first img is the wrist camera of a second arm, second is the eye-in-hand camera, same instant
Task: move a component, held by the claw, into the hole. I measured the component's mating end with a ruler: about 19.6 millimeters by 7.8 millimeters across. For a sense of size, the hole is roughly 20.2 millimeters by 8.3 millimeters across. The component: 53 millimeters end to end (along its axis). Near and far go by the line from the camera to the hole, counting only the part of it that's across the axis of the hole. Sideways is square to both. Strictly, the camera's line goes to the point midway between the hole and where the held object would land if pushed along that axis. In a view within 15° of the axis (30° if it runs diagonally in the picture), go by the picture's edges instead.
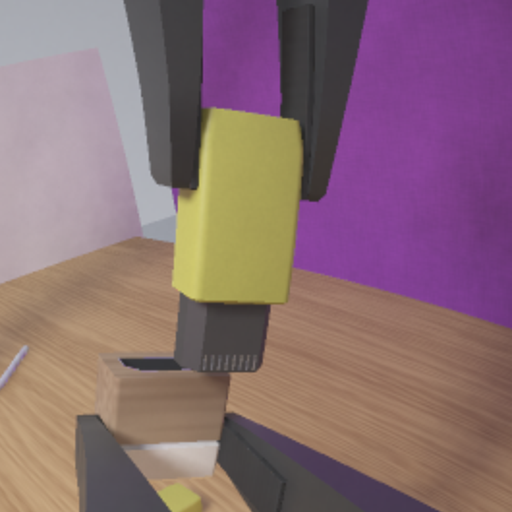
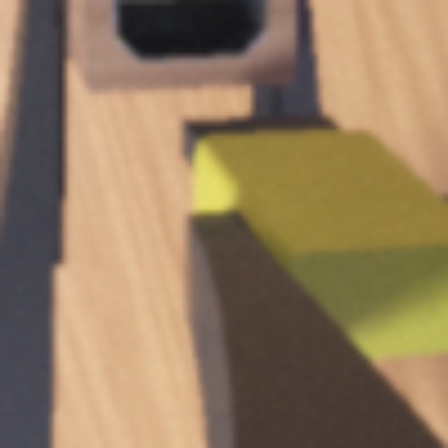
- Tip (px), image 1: (221, 365)
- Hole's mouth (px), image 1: (164, 363)
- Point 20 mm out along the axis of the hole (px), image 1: (172, 280)
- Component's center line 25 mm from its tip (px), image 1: (234, 250)
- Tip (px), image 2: (253, 144)
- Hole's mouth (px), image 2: (191, 27)
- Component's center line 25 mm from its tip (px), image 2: (307, 208)
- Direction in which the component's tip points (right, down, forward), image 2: [0.00, -0.34, 0.94]
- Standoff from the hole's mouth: 5.0 mm
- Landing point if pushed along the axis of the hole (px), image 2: (244, 133)
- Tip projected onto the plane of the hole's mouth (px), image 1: (217, 387)
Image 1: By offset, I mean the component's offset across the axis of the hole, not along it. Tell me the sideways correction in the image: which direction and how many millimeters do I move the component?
Left, 12.9 mm
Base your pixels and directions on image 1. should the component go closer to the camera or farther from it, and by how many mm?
farther from the camera, 10.4 mm
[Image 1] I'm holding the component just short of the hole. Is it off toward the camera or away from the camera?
It's off toward the camera.
